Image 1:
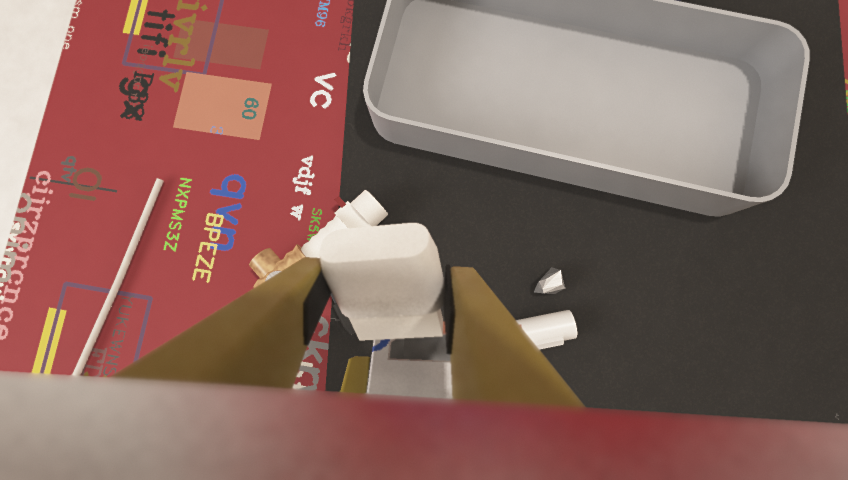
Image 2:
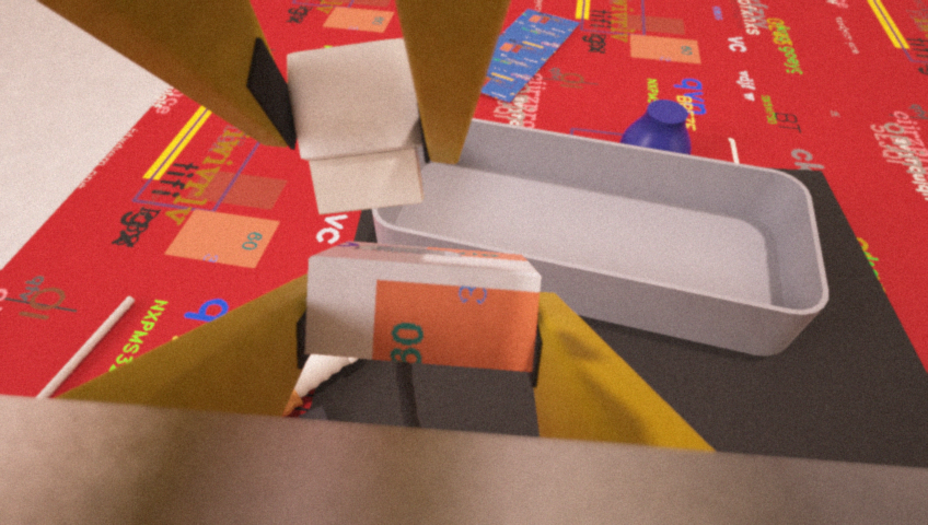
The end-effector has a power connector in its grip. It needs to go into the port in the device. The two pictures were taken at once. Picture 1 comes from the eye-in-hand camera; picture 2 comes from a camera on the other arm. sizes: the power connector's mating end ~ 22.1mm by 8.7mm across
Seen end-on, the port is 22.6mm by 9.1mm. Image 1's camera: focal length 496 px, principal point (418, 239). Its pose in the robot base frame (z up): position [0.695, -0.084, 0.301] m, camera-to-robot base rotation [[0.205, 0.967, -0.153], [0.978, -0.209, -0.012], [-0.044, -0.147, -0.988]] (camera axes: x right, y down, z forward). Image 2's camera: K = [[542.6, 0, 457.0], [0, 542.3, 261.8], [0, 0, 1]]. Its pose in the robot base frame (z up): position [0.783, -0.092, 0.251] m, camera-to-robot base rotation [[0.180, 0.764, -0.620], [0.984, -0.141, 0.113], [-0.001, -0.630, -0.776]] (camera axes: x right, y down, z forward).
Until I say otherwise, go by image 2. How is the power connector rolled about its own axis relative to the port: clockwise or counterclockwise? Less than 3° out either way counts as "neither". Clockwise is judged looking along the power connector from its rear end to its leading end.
neither
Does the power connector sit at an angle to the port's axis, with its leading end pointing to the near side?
no
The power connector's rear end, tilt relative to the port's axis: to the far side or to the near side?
near side
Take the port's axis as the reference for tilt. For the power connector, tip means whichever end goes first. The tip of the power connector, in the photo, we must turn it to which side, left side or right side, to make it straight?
left
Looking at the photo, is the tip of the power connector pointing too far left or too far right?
It's pointing too far right.
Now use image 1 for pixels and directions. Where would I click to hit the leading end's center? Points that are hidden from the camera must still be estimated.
(401, 324)
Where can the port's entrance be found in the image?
(431, 347)
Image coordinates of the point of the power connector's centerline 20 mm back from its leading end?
(385, 277)
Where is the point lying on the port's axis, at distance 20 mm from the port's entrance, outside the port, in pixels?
(434, 295)
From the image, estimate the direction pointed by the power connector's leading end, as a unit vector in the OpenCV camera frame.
[0.17, 0.68, 0.71]
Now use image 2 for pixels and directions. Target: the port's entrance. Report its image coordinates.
(409, 250)
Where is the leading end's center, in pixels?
(374, 205)
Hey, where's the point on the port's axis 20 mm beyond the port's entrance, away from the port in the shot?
(414, 159)
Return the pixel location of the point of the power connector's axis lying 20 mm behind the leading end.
(358, 111)
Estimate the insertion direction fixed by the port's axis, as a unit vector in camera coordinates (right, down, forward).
[-0.08, 0.99, 0.13]
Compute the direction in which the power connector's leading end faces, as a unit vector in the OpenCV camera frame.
[0.12, 0.96, 0.27]
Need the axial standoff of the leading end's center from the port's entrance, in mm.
9 mm
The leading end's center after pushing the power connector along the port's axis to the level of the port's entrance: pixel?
(371, 247)
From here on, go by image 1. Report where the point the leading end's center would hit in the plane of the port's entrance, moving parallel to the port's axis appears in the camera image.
(401, 347)
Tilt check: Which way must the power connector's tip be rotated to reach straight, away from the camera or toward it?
The tip must be rotated 8.5° toward the camera.
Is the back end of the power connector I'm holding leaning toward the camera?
Yes.
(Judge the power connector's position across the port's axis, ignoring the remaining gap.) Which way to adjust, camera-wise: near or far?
Far.
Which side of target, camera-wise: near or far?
Near.
